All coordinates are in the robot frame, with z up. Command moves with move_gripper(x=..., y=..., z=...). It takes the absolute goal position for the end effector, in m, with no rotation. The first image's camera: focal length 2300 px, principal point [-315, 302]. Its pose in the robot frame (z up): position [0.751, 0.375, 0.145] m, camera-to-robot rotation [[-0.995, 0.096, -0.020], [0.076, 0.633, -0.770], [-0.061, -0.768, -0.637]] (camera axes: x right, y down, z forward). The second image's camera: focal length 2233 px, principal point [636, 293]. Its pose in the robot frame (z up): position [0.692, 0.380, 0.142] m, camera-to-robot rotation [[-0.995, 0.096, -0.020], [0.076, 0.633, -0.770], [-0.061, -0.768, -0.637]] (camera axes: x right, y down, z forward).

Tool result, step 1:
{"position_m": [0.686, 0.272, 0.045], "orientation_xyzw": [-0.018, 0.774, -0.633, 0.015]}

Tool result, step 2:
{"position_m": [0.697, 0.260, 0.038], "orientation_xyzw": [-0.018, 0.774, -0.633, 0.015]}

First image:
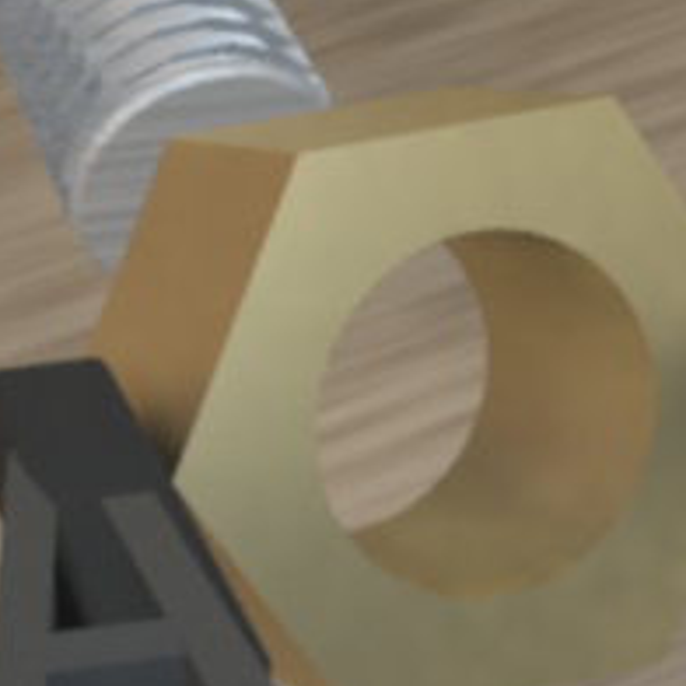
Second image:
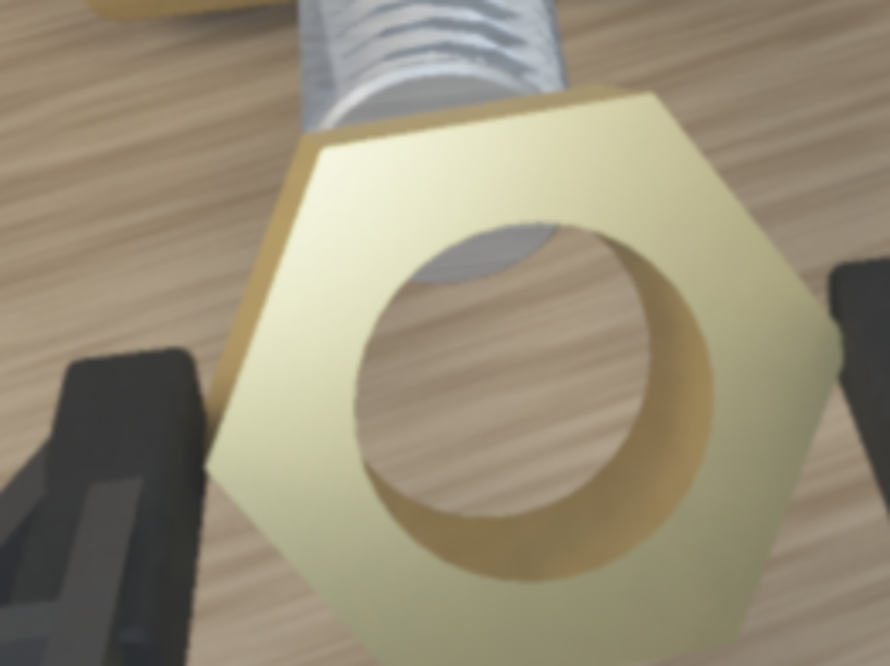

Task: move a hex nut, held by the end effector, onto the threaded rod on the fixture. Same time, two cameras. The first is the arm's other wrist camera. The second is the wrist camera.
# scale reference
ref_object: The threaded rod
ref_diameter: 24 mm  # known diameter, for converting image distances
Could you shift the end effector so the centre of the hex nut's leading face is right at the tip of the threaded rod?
move_gripper(x=0.700, y=0.237, z=0.038)
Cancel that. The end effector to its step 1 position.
move_gripper(x=0.686, y=0.272, z=0.045)
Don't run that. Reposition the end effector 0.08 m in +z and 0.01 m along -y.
move_gripper(x=0.697, y=0.250, z=0.118)
